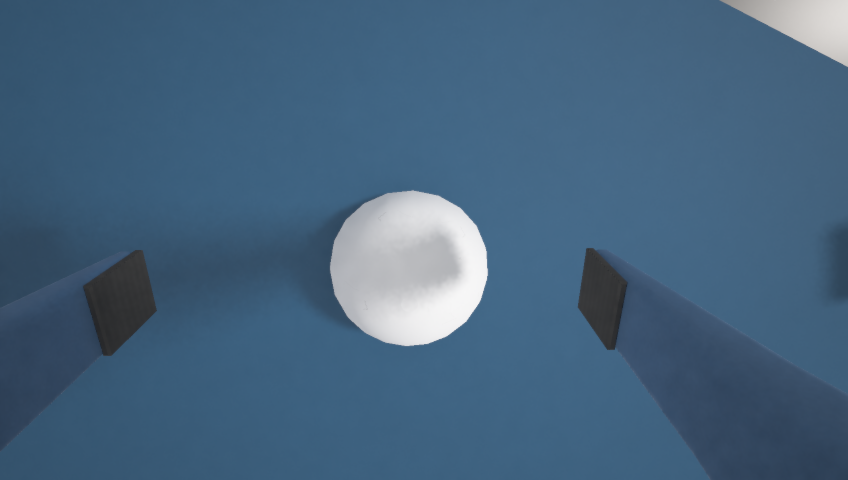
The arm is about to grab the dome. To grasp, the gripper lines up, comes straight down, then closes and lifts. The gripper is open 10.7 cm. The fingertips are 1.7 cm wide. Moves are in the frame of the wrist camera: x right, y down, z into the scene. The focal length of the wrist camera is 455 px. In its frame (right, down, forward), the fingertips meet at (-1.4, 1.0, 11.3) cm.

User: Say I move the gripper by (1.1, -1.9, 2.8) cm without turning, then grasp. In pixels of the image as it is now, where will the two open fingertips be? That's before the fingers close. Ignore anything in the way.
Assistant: (241, 211) and (586, 210)

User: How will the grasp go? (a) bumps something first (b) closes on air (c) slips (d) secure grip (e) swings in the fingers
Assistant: c

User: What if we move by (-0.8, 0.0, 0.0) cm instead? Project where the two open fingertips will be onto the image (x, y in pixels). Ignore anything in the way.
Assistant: (117, 280) and (548, 277)

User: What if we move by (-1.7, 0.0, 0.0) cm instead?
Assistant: (81, 280) and (513, 277)

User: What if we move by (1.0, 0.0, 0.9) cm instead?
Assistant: (209, 277) and (607, 275)
